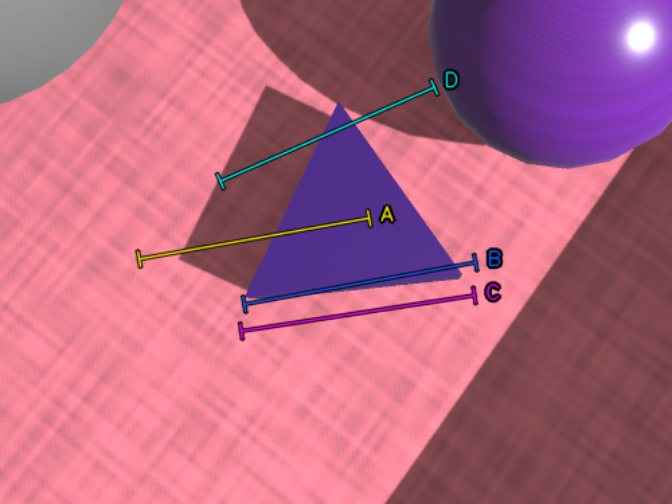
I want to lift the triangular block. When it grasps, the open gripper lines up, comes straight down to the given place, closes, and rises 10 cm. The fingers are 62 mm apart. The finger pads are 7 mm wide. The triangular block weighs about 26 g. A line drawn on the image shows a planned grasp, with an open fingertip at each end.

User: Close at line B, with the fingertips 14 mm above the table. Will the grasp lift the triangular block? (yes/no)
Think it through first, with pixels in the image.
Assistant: Open fingertips: (244, 304) and (475, 262)
Way in: clear.
The fingers overlap it by 7 mm from their tips.
Width at the pads: 54 mm
Once gripped, the pads press on it head-on.
Weight: about 26 g
Center of mass: (353, 227), 16 mm horizontally from the middle of where it's gripped
The pads can hold that.
Answer: yes
